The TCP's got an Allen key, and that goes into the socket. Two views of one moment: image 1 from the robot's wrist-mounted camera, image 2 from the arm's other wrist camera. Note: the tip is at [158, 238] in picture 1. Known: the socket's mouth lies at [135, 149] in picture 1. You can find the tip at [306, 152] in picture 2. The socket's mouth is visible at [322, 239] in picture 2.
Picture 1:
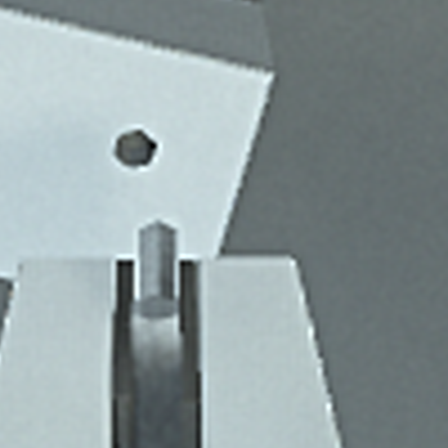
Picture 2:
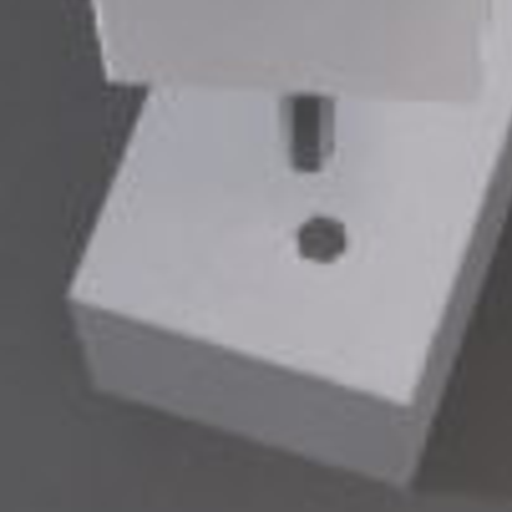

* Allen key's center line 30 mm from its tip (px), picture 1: [158, 400]
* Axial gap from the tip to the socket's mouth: 18.8 mm
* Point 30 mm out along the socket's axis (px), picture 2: [312, 52]
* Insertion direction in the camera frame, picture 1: [0.09, -0.33, 0.94]
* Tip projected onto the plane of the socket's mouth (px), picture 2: [313, 260]
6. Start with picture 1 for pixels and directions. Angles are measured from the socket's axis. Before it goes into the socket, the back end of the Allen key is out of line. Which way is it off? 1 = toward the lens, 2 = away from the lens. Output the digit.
1
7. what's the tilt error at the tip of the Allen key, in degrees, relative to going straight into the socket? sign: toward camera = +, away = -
-2°
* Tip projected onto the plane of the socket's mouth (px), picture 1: [154, 153]
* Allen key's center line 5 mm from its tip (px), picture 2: [306, 118]
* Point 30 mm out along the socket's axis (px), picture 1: [139, 290]
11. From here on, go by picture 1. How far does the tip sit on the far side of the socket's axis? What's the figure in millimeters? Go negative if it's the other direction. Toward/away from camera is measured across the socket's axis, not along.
+0.6
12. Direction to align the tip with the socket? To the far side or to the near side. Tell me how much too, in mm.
Near side, 0.6 mm
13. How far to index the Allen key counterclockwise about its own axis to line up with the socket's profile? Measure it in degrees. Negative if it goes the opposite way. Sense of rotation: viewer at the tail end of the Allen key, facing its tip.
-15
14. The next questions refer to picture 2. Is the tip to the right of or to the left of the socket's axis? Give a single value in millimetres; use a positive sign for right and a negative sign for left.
-0.8
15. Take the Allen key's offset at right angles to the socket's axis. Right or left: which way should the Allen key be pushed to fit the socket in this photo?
It should be pushed to the right.
